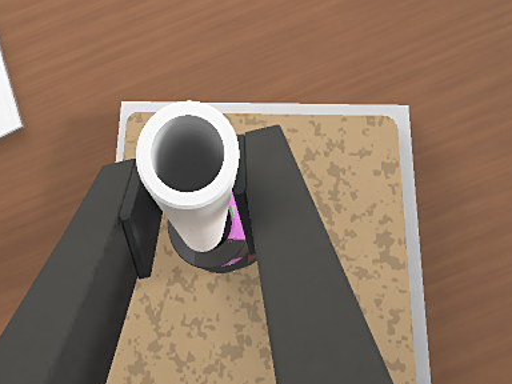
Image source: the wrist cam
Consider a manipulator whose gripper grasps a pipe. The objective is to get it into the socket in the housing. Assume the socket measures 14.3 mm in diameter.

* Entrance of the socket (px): [207, 222]
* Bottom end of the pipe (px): [202, 227]
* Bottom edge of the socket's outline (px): [207, 249]
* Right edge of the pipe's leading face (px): [223, 228]

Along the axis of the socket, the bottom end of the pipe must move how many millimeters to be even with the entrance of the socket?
Unclear from nearly end-on: roughly 0 to 20 mm. A look from the side would settle it.
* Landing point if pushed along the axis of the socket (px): [208, 228]
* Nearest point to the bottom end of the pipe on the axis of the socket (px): [201, 221]

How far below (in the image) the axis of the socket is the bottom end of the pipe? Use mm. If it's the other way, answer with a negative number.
1.5

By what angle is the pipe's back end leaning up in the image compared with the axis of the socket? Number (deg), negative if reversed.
3

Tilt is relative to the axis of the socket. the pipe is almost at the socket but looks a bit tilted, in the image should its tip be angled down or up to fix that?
its tip should be angled up.
